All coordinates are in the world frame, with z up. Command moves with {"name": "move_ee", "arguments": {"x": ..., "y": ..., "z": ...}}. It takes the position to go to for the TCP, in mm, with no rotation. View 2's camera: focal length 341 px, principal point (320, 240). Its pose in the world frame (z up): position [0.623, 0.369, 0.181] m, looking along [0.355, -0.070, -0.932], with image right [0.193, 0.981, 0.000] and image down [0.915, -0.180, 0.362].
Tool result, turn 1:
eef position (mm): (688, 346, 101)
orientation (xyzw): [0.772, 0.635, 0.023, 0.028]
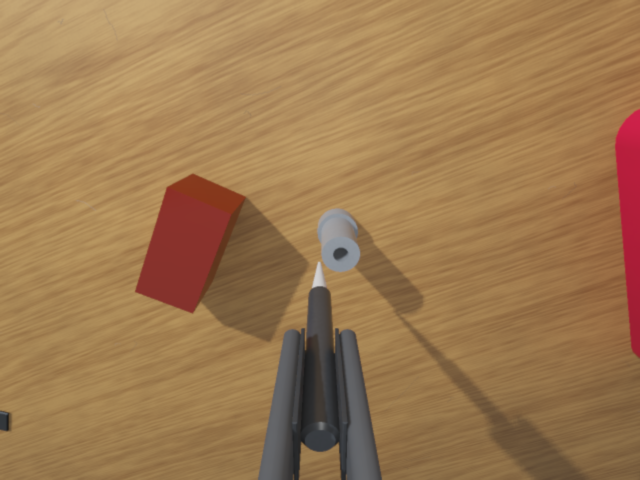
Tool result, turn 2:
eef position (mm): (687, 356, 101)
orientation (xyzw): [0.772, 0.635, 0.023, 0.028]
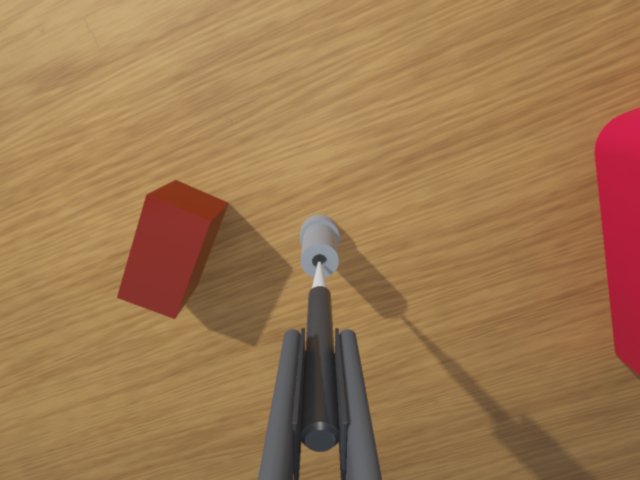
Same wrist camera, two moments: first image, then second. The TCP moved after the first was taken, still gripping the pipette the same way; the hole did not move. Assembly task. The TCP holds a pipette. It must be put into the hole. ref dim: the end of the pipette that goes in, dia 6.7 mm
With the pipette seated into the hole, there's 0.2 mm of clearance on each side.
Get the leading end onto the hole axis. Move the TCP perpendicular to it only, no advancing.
{"name": "move_ee", "arguments": {"x": 687, "y": 356, "z": 101}}

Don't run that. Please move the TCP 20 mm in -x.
{"name": "move_ee", "arguments": {"x": 667, "y": 356, "z": 101}}

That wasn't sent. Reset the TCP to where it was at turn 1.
{"name": "move_ee", "arguments": {"x": 688, "y": 346, "z": 101}}
